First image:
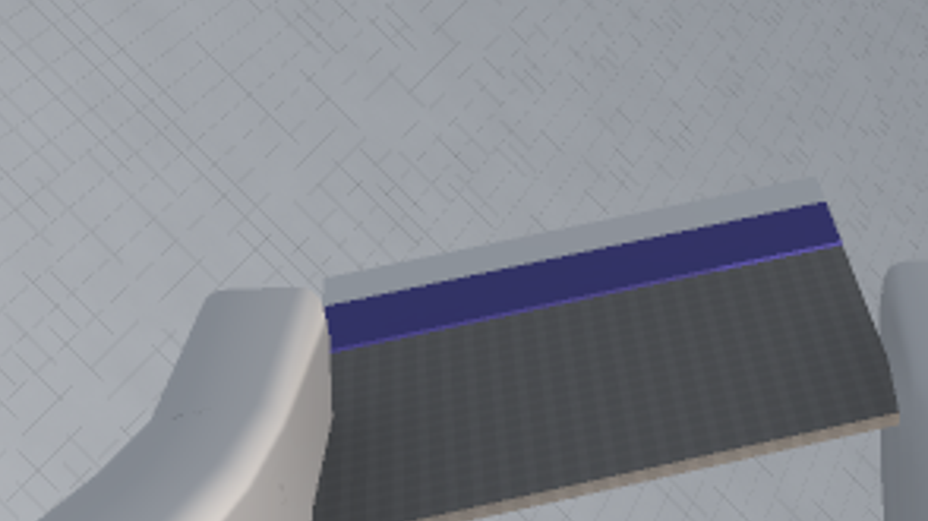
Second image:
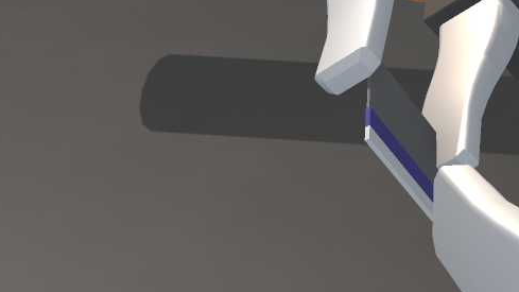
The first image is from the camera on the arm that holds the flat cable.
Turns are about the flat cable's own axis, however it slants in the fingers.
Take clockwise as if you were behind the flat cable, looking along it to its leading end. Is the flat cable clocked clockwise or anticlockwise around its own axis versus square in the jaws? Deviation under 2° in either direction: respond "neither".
Anticlockwise
